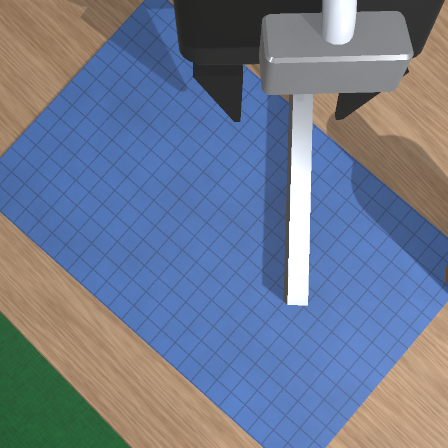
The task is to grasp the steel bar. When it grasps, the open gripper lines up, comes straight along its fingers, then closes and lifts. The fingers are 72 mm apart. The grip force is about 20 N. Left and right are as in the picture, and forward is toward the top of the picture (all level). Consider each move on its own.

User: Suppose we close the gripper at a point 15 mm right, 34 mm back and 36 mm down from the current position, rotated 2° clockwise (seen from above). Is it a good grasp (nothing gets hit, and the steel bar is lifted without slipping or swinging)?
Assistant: Yes.

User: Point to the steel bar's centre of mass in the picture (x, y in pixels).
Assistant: [298, 164]

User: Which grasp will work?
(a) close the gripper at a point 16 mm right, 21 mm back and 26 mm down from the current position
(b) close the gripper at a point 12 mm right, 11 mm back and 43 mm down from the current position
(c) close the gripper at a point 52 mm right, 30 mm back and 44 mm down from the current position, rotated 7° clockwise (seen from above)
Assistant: (b)
